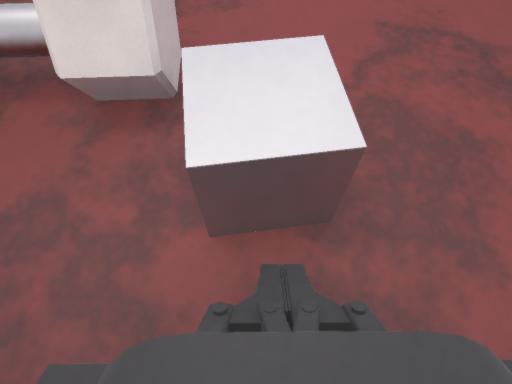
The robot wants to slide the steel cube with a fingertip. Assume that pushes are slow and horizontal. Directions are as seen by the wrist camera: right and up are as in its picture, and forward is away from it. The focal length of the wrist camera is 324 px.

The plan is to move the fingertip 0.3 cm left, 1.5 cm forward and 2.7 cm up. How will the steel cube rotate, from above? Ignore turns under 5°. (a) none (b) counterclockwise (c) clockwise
a

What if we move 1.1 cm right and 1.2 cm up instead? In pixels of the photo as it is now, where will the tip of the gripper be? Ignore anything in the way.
(309, 245)
